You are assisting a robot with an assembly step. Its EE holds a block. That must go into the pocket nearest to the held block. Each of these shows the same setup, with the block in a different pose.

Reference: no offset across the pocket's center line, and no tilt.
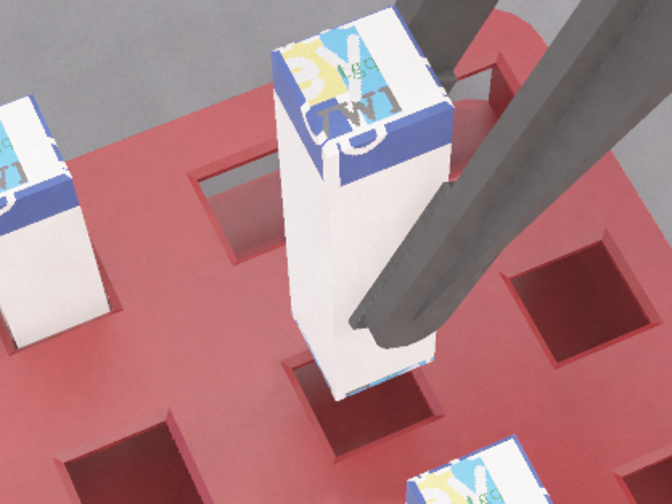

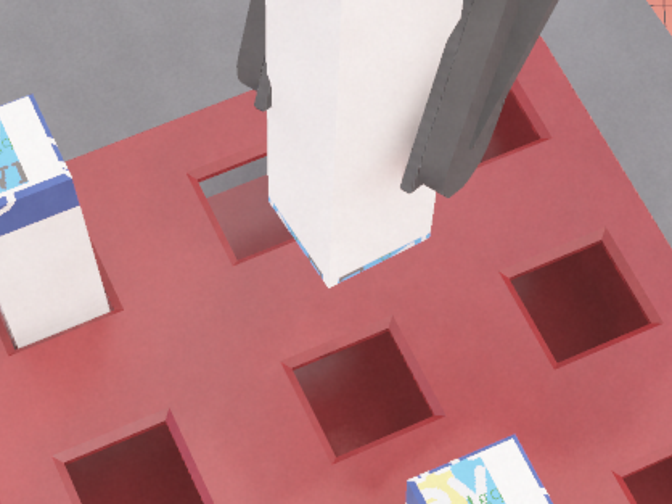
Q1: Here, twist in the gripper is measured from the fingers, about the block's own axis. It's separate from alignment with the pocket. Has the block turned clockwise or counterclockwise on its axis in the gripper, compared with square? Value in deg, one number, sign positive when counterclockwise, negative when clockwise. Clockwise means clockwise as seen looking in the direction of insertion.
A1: -24.6
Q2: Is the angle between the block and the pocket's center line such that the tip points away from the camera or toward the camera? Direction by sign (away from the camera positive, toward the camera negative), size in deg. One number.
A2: -1.7
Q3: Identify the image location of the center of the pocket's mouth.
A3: (362, 388)
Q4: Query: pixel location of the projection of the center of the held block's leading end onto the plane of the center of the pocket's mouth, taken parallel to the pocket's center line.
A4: (351, 366)

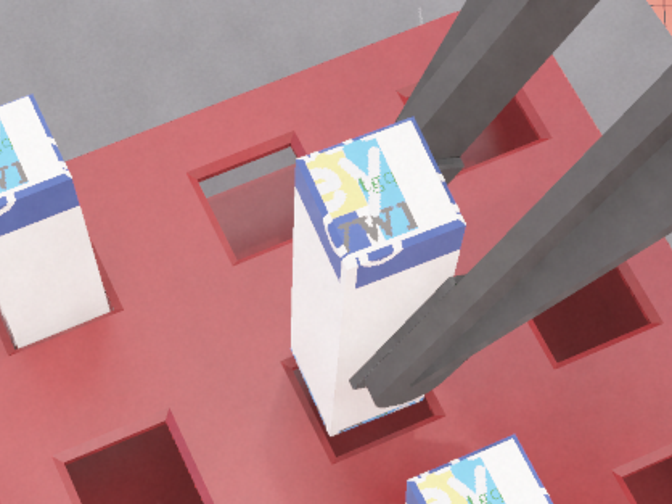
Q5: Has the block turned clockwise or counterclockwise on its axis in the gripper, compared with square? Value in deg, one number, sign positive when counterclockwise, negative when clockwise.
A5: 0.0
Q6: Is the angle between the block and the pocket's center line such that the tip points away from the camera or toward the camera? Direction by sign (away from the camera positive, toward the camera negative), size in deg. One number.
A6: 5.9
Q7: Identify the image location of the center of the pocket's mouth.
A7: (362, 388)
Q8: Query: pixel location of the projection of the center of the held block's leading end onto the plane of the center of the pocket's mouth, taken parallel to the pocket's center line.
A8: (356, 378)

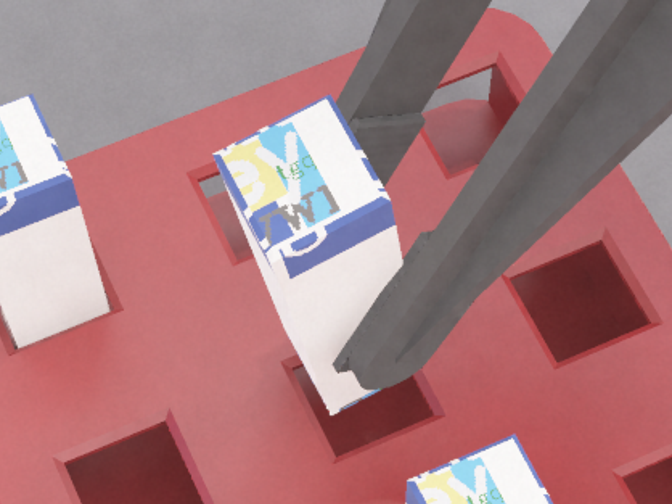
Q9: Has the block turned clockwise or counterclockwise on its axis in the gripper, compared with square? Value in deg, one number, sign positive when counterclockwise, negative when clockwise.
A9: -0.4
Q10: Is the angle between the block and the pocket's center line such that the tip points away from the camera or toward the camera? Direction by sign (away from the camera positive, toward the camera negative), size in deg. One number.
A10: 8.6
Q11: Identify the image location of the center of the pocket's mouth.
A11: (362, 388)
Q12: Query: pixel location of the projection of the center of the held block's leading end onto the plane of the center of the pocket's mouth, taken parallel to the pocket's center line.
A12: (354, 372)

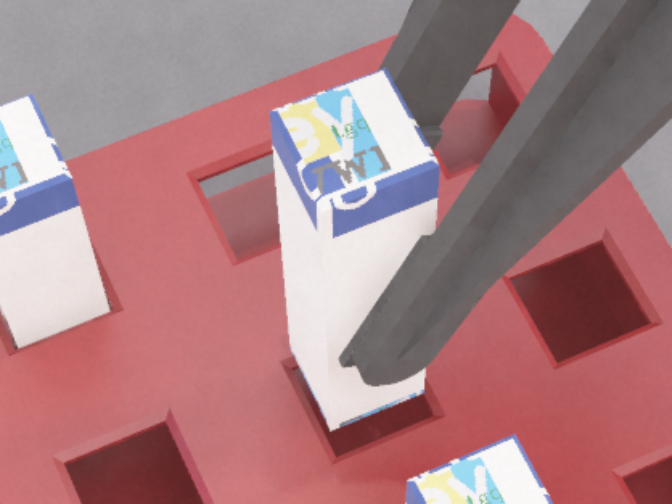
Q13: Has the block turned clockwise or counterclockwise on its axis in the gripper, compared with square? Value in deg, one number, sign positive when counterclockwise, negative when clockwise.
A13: 2.4
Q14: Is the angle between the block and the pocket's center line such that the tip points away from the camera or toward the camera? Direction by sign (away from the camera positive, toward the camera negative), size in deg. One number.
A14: 0.0
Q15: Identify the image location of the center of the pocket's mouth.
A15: (362, 388)
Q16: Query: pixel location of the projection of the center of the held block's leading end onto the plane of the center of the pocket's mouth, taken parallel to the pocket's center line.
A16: (356, 377)
